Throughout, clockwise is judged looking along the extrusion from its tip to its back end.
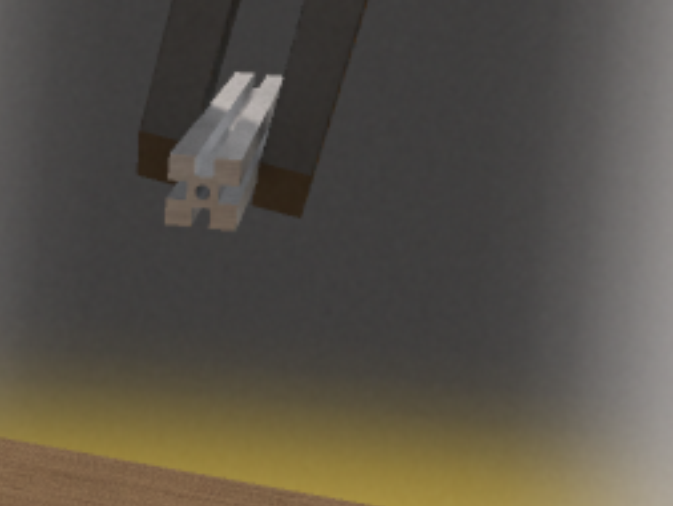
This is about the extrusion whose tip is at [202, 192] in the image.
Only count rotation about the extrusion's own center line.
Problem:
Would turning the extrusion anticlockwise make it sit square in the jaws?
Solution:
No
